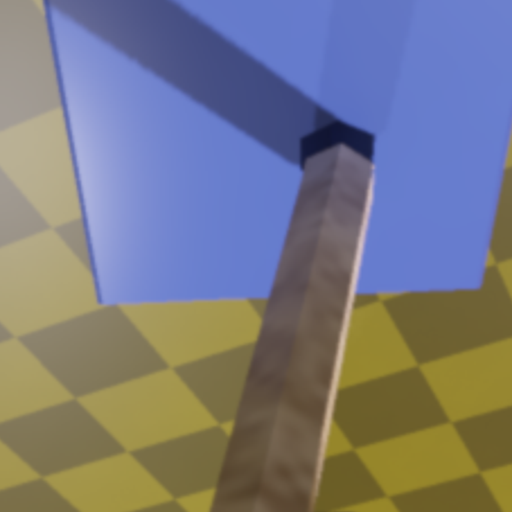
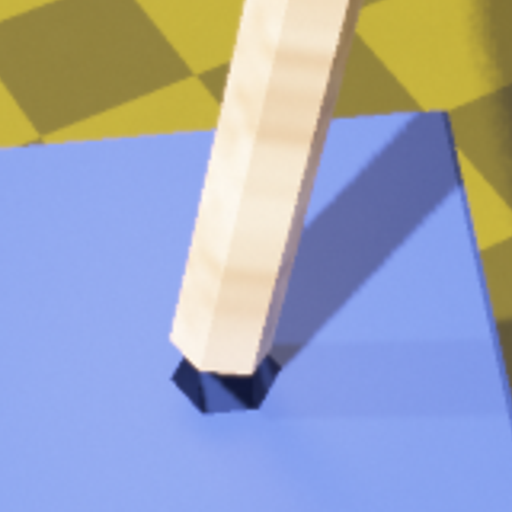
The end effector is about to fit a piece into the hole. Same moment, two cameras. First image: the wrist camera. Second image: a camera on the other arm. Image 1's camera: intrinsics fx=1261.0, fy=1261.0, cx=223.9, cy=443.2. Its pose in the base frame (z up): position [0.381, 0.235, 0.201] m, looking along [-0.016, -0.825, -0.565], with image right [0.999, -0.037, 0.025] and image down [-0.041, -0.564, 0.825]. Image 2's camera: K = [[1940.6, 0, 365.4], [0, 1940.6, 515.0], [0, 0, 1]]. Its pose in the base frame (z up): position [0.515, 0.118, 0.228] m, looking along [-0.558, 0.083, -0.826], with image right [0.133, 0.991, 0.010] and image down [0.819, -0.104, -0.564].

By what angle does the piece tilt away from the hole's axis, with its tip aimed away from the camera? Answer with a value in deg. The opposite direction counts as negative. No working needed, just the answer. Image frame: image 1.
16
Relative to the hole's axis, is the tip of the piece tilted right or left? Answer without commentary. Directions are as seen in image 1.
Right
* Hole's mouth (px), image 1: (337, 152)
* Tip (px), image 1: (339, 178)
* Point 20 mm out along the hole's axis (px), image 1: (349, 268)
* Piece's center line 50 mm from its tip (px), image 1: (282, 427)
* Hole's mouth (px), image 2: (226, 373)
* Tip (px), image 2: (220, 346)
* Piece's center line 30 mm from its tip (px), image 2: (286, 76)
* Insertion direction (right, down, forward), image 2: [-0.01, 0.56, 0.83]
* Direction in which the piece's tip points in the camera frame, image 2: [-0.24, 0.72, 0.65]
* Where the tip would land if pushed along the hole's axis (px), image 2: (222, 373)
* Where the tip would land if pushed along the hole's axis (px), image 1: (337, 154)
